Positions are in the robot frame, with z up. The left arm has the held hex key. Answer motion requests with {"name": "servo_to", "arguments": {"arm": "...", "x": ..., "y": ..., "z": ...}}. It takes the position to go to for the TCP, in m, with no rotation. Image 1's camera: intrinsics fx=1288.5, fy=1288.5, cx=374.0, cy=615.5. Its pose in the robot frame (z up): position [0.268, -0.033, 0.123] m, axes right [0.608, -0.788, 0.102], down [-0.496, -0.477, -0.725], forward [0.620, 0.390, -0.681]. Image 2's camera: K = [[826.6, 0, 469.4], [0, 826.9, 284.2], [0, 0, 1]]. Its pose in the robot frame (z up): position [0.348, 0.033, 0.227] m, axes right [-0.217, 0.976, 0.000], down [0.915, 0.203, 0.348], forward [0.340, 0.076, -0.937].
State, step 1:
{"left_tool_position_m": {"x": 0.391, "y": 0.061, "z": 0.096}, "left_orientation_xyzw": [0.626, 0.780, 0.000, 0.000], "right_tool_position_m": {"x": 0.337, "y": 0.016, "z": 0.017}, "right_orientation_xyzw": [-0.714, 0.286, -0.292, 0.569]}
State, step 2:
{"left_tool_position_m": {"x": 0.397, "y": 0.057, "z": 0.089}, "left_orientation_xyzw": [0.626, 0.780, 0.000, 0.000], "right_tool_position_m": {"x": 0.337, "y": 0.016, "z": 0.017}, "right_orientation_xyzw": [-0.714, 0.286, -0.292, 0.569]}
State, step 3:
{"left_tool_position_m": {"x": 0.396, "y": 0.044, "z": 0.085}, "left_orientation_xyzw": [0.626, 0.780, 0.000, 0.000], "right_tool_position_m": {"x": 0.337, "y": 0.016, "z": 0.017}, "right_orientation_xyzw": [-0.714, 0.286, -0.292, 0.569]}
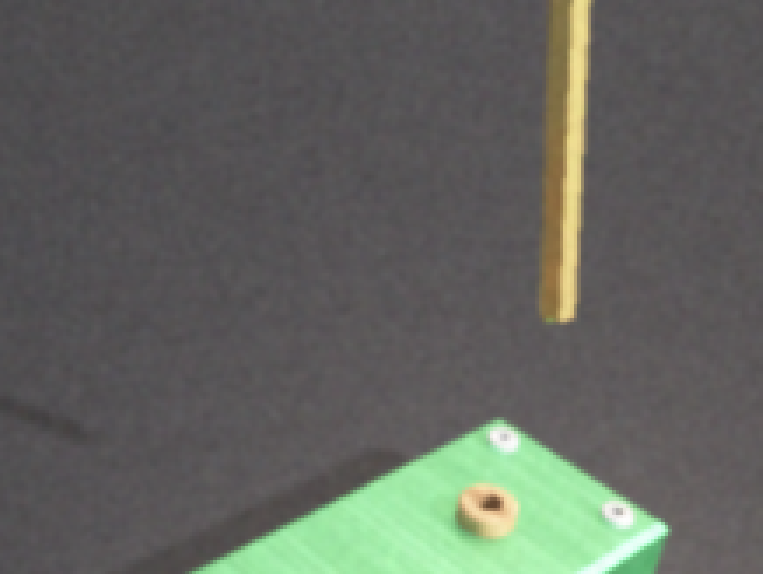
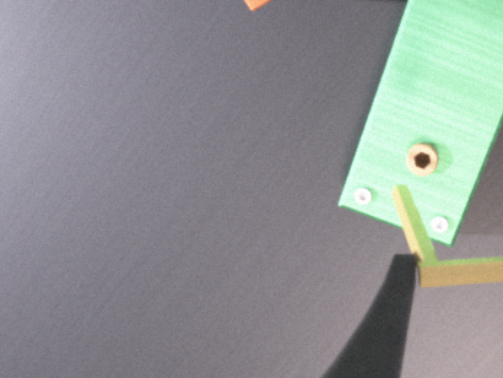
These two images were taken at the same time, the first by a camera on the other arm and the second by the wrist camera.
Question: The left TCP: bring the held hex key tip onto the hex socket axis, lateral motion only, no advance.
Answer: {"name": "servo_to", "arguments": {"arm": "left", "x": 0.394, "y": 0.047, "z": 0.085}}

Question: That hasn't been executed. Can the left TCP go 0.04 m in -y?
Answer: {"name": "servo_to", "arguments": {"arm": "left", "x": 0.396, "y": 0.004, "z": 0.085}}
